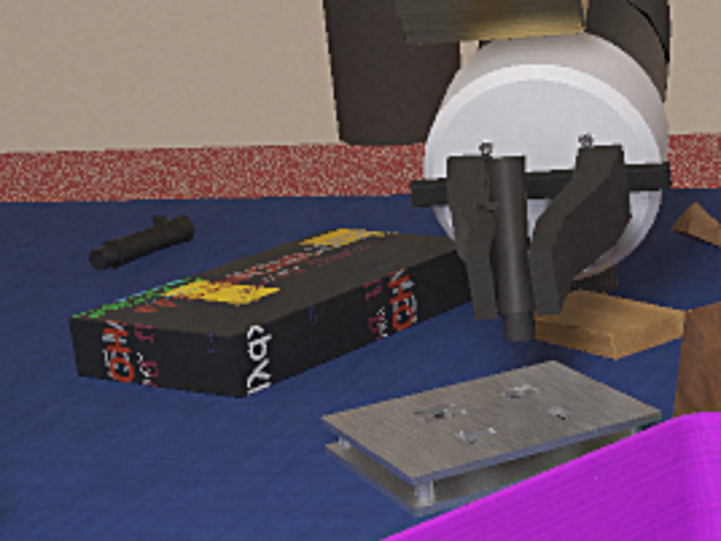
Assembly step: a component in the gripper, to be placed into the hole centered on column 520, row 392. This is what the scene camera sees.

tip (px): (520, 339)
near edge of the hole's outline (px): (521, 397)
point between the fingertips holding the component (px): (512, 285)
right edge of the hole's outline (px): (537, 390)
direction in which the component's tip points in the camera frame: [0.07, 0.99, 0.08]
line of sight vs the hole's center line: 73 degrees
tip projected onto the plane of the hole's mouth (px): (524, 381)
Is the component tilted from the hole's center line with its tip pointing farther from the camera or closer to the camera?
closer
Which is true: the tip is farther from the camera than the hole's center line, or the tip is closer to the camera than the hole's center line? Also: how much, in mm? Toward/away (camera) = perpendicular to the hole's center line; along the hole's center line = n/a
Hard to tell from this view: probably between 6.0 mm farther and 18.0 mm farther. I'd look again from closer, or from another side.
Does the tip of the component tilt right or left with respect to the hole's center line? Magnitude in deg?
left, 1 degree
